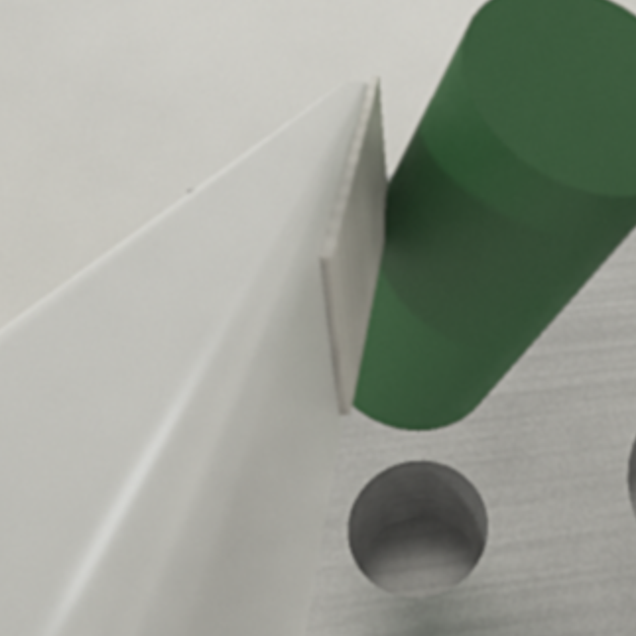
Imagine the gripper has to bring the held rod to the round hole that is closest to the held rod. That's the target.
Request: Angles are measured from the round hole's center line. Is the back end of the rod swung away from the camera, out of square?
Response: No
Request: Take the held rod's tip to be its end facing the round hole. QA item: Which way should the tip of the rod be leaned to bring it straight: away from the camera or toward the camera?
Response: The tip should be leaned 4° toward the camera.
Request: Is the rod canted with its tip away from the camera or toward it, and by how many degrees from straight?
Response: Tip away from the camera, 4°
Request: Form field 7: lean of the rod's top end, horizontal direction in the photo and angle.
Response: Right, 17°
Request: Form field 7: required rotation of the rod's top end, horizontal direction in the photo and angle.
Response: Left, 17°
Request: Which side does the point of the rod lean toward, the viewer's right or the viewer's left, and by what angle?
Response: The viewer's left, 17°
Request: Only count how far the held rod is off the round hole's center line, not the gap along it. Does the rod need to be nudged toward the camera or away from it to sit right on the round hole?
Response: Toward it
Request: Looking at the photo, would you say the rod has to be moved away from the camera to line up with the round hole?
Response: No
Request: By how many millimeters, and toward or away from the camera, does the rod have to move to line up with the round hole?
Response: 1 mm toward the camera.
